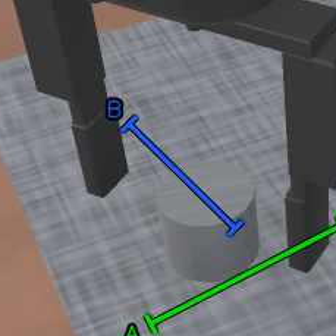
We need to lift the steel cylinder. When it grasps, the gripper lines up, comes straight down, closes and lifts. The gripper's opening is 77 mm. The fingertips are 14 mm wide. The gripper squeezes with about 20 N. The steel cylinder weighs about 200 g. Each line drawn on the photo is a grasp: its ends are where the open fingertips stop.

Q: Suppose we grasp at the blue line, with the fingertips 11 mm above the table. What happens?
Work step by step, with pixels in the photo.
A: Open fingertips: (128, 124) and (235, 228)
Way in: a finger hits the steel cylinder at (226, 201).
Answer: A finger hits the steel cylinder on the way in.
